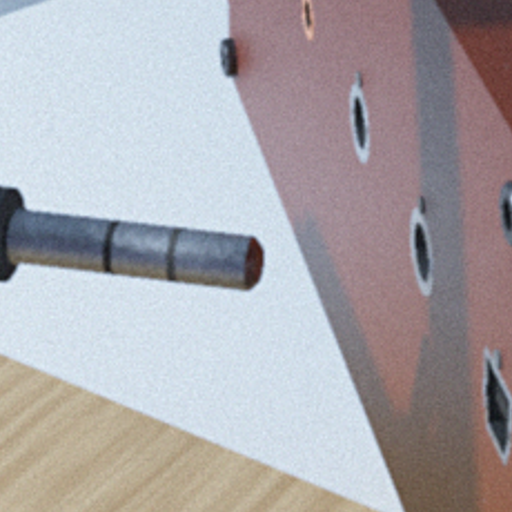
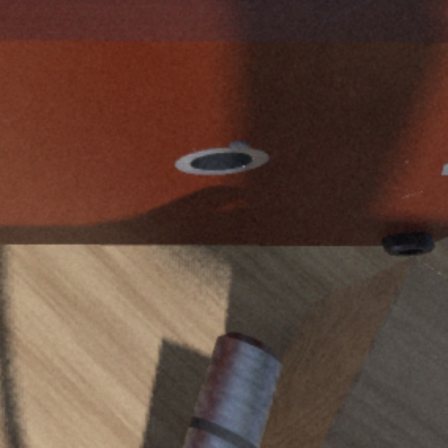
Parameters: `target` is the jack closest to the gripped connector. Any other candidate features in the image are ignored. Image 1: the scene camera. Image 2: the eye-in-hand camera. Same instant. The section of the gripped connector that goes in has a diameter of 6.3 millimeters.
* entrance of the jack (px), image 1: [422, 252]
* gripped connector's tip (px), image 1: [259, 264]
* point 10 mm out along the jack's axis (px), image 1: [335, 261]
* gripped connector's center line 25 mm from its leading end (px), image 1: [50, 239]
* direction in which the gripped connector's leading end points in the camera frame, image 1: [0.95, 0.08, -0.31]
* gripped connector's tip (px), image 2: [252, 342]
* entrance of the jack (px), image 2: [221, 161]
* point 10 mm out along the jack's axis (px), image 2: [238, 255]
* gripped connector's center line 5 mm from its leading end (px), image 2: [237, 392]
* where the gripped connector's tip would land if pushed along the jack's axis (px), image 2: [219, 160]
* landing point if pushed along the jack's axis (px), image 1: [421, 247]
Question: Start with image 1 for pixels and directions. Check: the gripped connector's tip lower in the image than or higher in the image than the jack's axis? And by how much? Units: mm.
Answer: higher, 1 mm
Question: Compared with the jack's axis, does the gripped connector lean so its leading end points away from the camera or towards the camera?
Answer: towards
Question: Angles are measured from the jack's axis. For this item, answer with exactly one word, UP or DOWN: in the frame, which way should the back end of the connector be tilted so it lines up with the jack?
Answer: DOWN
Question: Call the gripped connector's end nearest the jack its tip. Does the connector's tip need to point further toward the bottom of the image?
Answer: No
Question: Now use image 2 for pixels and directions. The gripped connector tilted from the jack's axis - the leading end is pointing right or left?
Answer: right
